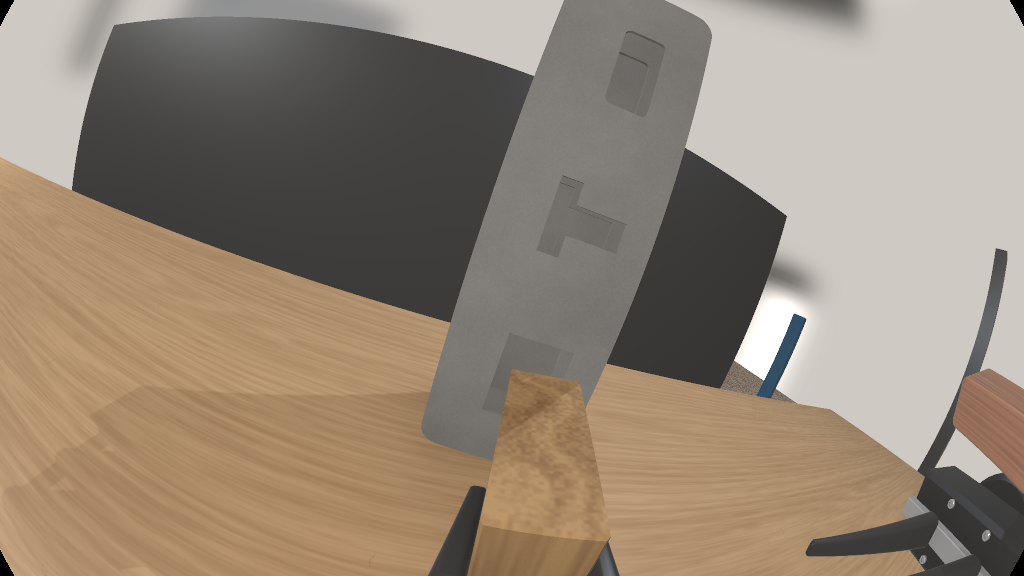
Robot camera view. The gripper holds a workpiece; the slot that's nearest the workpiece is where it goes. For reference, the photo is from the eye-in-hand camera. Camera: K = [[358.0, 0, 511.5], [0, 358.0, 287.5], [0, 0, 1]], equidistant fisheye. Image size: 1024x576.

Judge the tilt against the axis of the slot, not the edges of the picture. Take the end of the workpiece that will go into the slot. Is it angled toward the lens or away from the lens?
Away from the lens
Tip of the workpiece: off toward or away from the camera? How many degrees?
Away, 2°
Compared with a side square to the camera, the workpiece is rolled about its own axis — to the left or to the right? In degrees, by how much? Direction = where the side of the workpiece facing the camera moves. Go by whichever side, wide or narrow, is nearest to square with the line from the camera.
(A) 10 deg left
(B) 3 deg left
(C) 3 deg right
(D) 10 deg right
D
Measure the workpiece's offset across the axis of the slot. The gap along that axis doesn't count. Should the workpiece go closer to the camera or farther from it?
Closer
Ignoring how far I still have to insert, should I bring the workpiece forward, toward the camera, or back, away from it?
I should bring it forward.
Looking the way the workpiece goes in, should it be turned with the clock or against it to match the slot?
With it
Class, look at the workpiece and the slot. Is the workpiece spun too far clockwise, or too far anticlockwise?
anticlockwise
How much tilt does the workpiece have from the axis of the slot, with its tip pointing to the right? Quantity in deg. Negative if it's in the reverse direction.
4
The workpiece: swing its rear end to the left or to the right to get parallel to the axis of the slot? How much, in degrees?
right, 4 deg
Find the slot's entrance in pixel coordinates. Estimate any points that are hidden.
(527, 383)
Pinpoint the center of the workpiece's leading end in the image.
(535, 414)
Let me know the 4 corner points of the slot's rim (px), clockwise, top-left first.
(509, 332), (575, 353), (543, 427), (481, 409)
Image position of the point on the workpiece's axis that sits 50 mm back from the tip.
(530, 522)
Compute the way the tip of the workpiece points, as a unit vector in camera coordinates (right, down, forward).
[0.08, -0.18, 0.98]
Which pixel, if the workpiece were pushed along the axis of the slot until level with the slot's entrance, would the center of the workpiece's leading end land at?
(533, 389)
